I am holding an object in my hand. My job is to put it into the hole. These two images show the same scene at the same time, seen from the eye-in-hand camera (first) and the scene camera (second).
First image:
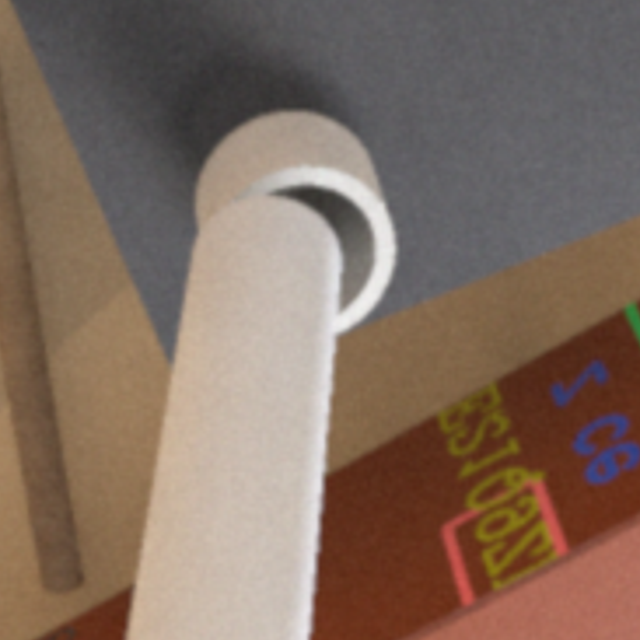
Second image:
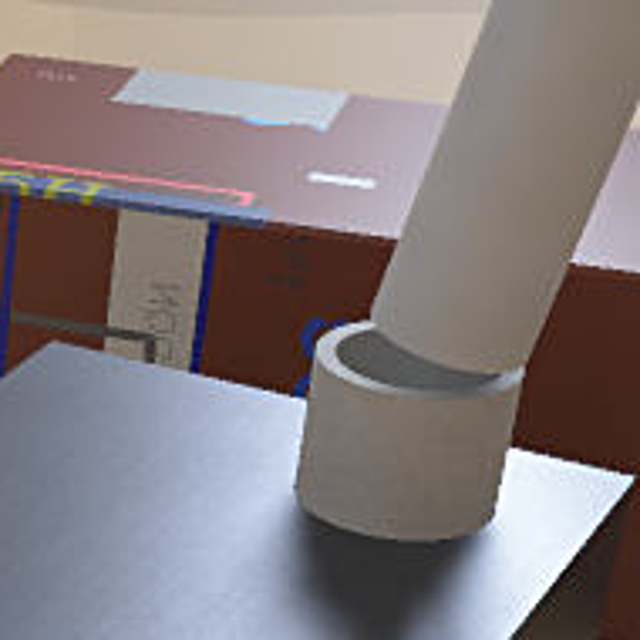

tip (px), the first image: [266, 263]
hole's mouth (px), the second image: [419, 358]
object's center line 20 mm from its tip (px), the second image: [559, 65]

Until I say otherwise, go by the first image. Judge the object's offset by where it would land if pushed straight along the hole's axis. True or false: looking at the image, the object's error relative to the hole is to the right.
False

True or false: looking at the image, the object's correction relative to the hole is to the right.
True
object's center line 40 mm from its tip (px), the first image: [224, 587]
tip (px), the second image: [449, 334]

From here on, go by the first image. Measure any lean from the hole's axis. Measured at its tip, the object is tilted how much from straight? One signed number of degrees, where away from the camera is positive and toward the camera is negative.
-4°
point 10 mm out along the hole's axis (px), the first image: [314, 314]
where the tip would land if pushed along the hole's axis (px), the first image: [262, 246]
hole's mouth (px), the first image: [300, 257]

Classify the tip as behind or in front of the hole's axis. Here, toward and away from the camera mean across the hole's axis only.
in front

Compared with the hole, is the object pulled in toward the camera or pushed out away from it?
Pulled in

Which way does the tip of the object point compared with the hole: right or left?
Right

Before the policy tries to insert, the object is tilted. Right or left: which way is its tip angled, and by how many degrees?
Right, 10 degrees
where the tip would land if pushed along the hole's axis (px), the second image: [441, 375]
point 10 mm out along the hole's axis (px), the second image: [442, 225]
